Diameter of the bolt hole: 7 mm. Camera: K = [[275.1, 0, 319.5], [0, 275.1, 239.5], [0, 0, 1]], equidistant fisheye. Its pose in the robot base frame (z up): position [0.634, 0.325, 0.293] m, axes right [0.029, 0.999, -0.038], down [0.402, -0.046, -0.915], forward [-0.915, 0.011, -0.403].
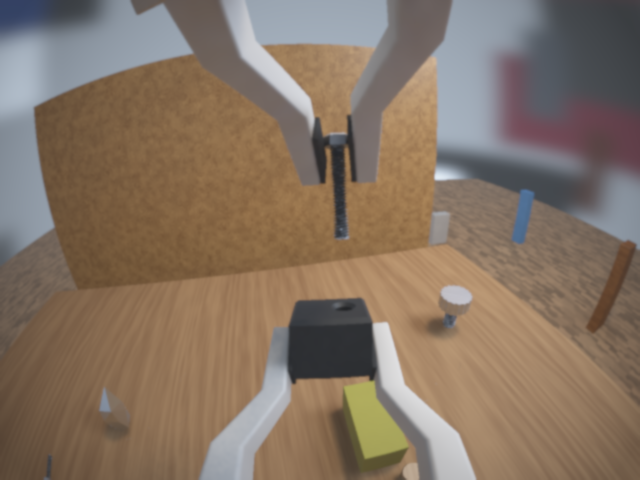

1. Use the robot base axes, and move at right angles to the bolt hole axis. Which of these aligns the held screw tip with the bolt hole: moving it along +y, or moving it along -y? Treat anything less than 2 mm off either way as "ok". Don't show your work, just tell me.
ok
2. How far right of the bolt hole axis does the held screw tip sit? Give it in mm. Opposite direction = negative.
0.0
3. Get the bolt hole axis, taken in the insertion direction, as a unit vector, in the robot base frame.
[0.28, 0.00, -0.96]
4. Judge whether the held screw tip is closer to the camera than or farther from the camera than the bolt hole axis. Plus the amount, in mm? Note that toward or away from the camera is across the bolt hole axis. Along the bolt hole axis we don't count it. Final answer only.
0.0 mm
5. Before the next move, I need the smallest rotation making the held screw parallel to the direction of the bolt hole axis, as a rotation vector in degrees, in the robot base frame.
[0, 0, 0]
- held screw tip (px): [341, 238]
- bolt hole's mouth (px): [343, 306]
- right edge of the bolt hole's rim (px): [352, 306]
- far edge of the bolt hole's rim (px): [343, 303]
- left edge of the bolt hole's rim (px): [334, 306]
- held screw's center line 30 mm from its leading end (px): [337, 157]
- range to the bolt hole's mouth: 10.9 cm
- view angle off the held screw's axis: 83 deg
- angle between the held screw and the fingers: 50 deg
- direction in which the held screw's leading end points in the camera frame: [0.05, 0.99, 0.13]
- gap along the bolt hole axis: 26.7 mm
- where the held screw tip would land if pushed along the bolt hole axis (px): [343, 306]
